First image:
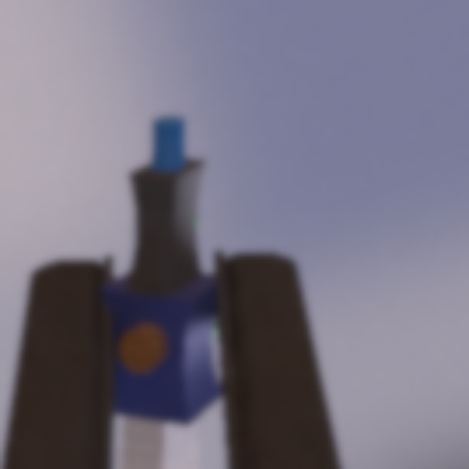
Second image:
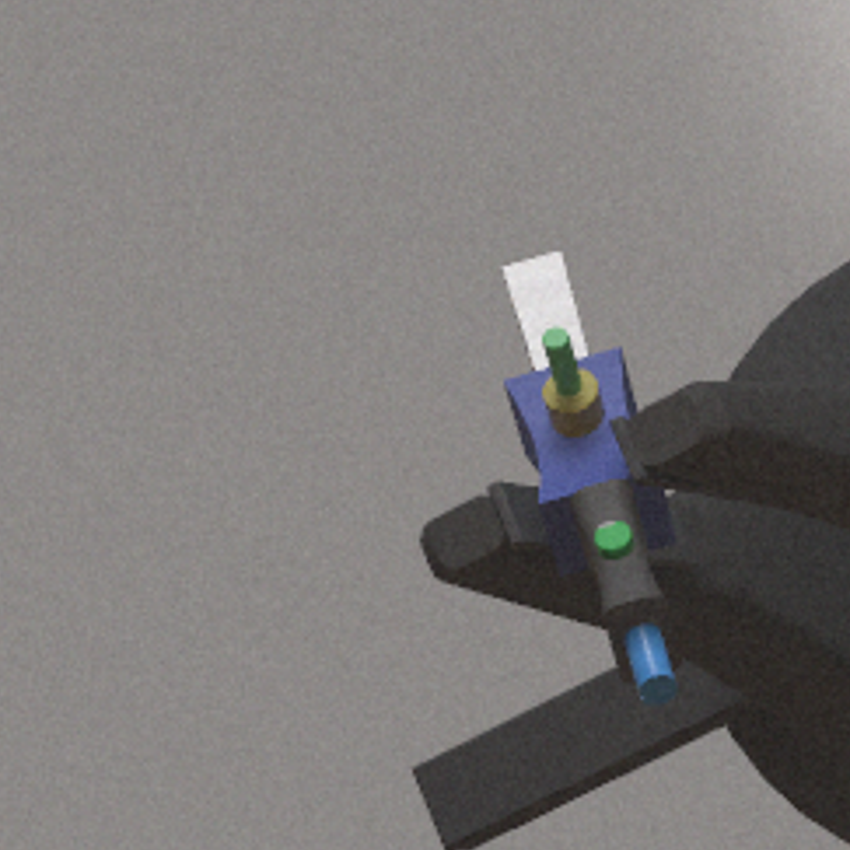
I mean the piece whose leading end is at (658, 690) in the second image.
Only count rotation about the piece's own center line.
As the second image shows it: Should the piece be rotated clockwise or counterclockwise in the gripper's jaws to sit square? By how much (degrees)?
counterclockwise, 23°

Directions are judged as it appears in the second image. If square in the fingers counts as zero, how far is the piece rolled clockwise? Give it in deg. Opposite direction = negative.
23
